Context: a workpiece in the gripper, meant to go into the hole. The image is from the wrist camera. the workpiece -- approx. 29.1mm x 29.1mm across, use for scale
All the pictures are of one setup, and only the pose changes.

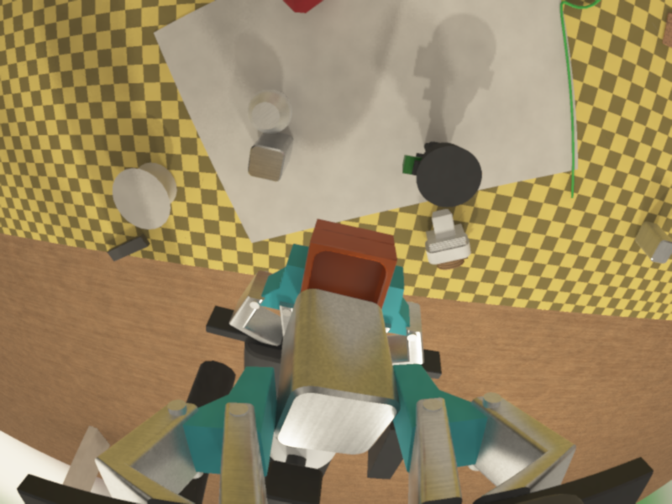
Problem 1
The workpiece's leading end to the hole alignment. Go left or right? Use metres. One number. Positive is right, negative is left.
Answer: +0.0033

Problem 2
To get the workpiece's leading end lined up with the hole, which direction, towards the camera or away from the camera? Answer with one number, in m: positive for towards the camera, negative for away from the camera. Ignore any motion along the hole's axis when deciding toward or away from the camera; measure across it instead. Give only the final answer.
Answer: -0.0013

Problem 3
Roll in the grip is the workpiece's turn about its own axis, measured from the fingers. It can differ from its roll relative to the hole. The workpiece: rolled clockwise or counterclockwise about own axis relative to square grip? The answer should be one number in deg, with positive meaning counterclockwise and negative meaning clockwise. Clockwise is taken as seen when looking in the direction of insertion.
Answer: -18

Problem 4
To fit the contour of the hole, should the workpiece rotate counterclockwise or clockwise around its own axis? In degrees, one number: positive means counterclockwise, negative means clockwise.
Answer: +7
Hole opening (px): [344, 288]
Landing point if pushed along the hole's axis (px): [336, 284]
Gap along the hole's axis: 0.0276 m

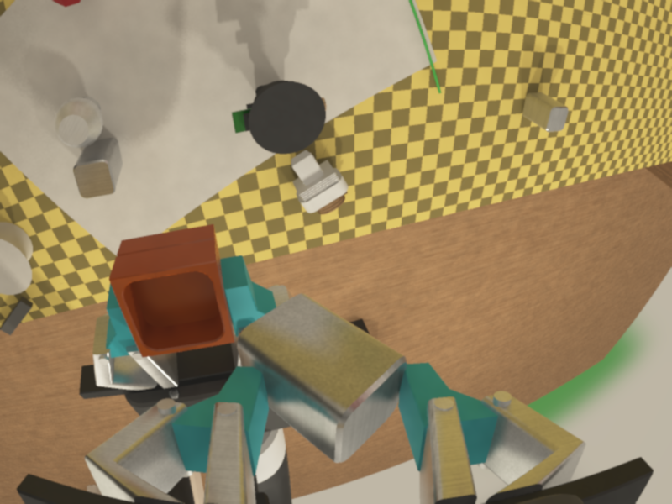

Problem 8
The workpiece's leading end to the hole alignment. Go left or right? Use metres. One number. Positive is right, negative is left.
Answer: -0.0315

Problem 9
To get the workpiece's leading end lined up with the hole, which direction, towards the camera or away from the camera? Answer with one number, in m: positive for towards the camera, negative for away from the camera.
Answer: +0.0073

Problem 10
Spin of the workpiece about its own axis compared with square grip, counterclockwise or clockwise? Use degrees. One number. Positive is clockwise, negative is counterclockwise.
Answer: +1

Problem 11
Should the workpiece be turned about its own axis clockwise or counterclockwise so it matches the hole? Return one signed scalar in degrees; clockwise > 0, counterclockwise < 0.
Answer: -1
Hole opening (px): [174, 314]
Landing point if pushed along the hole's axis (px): [269, 322]
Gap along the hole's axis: 0.0094 m

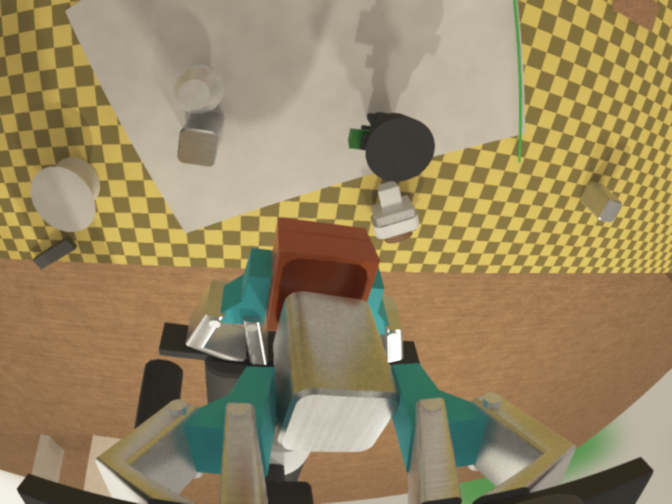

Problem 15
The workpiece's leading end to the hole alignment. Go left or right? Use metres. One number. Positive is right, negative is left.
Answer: +0.0020

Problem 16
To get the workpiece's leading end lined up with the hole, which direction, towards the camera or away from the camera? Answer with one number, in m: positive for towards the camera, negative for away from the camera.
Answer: +0.0056

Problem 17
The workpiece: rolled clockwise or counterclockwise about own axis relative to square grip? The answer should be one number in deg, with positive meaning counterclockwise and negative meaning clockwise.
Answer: -16

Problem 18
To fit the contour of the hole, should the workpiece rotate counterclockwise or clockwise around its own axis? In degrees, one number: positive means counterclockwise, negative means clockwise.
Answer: +4
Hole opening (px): [321, 297]
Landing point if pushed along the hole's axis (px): [317, 310]
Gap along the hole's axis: 0.0088 m

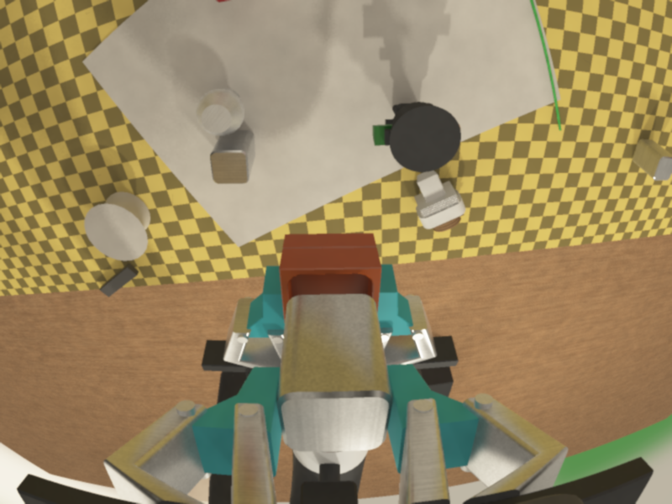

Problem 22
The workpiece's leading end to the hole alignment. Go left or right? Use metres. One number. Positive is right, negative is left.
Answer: 0.0000

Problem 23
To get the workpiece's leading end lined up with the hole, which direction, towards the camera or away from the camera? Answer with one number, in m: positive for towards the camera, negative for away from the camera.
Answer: 0.0000

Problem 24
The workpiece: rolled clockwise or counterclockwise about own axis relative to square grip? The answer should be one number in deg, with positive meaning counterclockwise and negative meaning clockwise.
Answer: 0

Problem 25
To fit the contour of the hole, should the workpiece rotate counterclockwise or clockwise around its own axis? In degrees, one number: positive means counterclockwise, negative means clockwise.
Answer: 0
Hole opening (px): [330, 308]
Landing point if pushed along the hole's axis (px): [330, 308]
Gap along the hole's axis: 0.0094 m

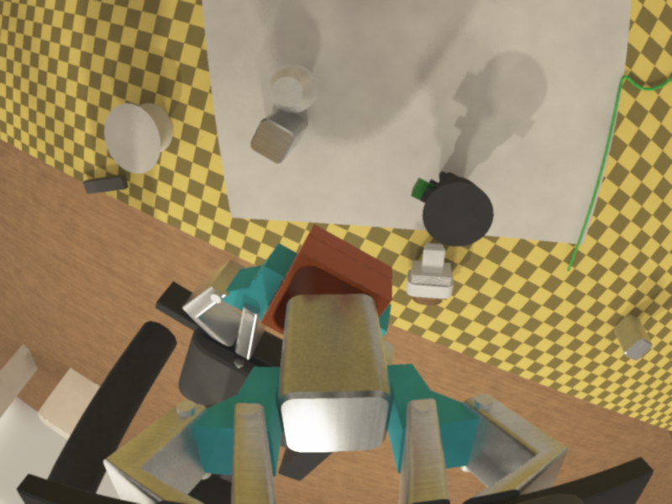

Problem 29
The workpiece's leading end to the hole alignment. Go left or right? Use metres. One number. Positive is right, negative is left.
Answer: -0.0039

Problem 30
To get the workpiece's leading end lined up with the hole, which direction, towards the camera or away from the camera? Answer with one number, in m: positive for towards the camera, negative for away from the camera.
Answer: +0.0018

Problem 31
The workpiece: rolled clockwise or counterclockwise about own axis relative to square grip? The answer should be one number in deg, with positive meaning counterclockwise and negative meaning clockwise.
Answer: 0

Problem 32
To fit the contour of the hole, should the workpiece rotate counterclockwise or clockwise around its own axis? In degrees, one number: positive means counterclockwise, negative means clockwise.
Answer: -28
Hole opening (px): [322, 313]
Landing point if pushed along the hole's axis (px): [332, 320]
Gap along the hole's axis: 0.0034 m

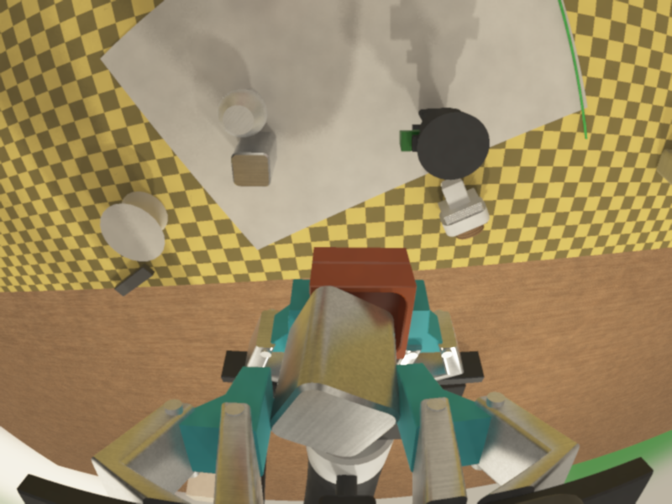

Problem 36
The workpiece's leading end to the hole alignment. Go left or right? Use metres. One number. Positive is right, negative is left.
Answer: +0.0072

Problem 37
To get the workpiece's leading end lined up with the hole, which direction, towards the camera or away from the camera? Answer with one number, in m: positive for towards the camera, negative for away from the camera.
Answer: -0.0017

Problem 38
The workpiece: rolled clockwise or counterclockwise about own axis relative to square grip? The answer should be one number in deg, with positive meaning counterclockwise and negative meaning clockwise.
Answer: -27

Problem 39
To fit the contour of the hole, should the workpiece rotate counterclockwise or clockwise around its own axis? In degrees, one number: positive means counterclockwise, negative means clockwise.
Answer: +27
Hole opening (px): [361, 326]
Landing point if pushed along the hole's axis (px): [340, 323]
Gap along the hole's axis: 0.0010 m

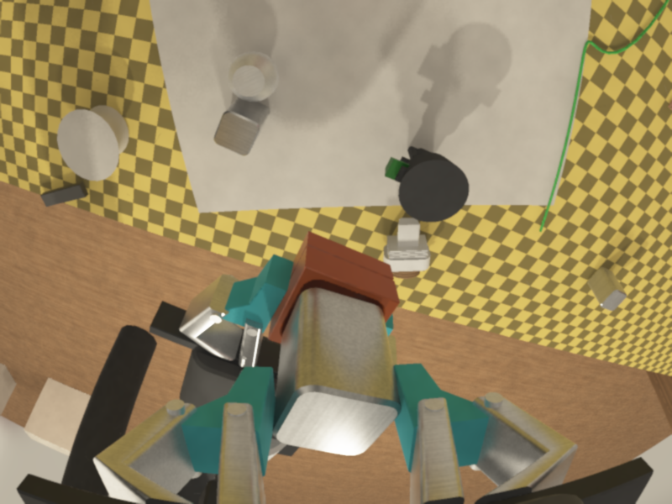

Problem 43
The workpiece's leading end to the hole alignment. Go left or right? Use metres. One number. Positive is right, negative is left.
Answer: +0.0001

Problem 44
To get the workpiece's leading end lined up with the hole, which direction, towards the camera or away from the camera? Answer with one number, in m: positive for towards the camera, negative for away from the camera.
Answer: +0.0001

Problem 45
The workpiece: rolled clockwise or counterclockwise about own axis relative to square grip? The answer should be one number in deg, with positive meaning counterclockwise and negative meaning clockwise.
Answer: -22

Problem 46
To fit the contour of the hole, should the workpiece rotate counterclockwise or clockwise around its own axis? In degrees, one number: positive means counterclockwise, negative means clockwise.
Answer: -4
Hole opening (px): [331, 322]
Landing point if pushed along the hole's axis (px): [331, 323]
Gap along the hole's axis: 0.0014 m

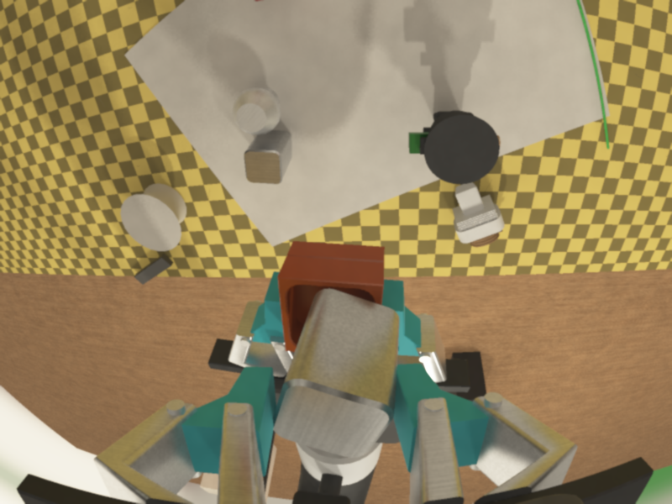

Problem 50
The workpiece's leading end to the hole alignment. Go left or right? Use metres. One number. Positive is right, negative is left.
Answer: -0.0068

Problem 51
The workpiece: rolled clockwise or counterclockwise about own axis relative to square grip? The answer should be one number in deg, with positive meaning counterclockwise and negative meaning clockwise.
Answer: -16

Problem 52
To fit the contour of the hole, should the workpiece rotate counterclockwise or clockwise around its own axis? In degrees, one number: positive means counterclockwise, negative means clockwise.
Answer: +16
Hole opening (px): [329, 321]
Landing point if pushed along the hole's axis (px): [349, 324]
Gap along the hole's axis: 0.0019 m
